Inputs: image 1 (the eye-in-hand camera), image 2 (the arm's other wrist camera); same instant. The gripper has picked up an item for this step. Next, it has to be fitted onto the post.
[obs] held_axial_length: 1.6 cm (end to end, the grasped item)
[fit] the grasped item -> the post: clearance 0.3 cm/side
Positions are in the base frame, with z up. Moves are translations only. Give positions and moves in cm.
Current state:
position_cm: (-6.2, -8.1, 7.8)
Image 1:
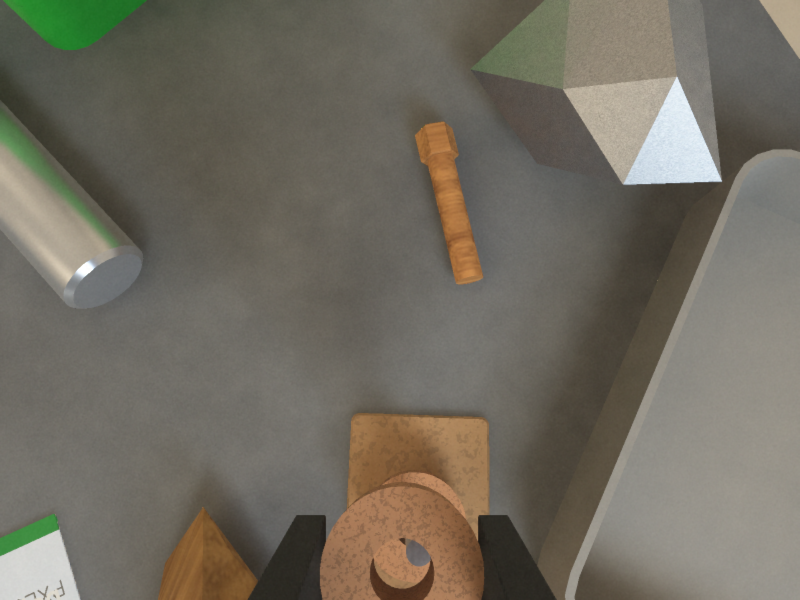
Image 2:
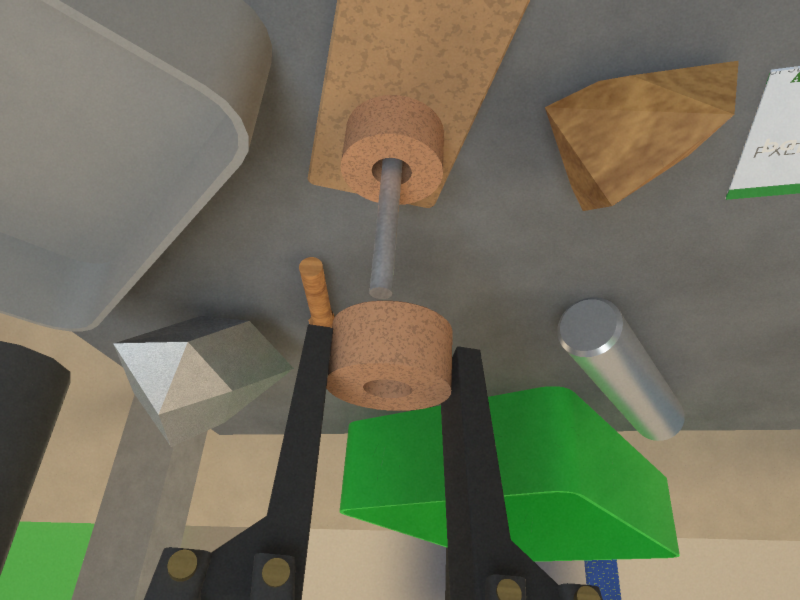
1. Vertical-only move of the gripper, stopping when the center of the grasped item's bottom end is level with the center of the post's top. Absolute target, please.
(-6.2, -8.1, 6.8)
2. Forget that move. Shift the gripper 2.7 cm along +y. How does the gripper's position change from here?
(0.0, 2.7, 0.0)
